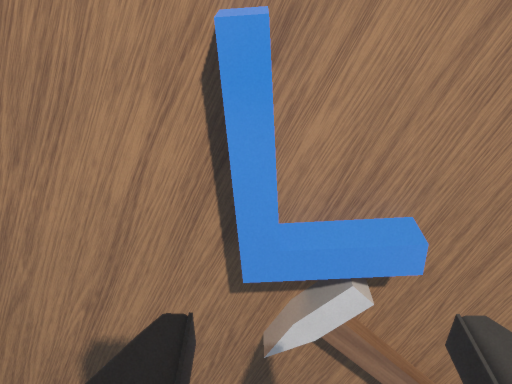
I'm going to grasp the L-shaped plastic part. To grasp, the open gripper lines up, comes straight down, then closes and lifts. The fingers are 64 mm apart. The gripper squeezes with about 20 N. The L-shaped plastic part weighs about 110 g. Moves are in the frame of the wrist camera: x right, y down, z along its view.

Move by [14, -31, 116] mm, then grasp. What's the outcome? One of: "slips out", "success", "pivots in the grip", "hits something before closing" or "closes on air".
hits something before closing

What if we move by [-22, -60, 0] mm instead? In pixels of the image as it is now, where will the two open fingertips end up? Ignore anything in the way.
[106, 87] and [361, 88]

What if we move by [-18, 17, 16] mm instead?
[140, 367] and [360, 369]

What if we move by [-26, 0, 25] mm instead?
[122, 300] and [327, 302]
